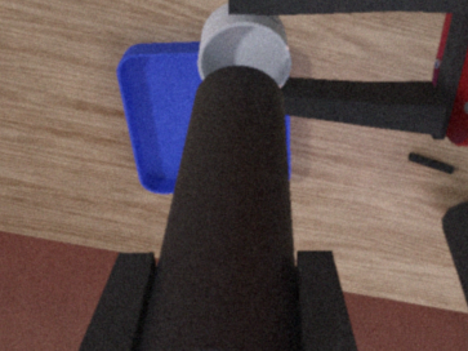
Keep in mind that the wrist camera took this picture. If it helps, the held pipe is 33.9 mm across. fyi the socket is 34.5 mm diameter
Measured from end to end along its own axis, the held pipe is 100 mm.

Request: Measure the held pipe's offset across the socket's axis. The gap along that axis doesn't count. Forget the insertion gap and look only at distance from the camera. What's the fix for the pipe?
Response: Move it toward the camera.
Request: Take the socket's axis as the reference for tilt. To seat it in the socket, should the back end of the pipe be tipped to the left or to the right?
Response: right
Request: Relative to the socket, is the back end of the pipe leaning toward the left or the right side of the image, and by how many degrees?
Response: Toward the left side, 3 degrees
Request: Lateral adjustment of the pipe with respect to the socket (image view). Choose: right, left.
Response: Right
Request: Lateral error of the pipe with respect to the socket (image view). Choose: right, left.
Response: Left
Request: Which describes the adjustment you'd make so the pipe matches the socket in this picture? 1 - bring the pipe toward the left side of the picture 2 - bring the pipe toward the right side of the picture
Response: 2
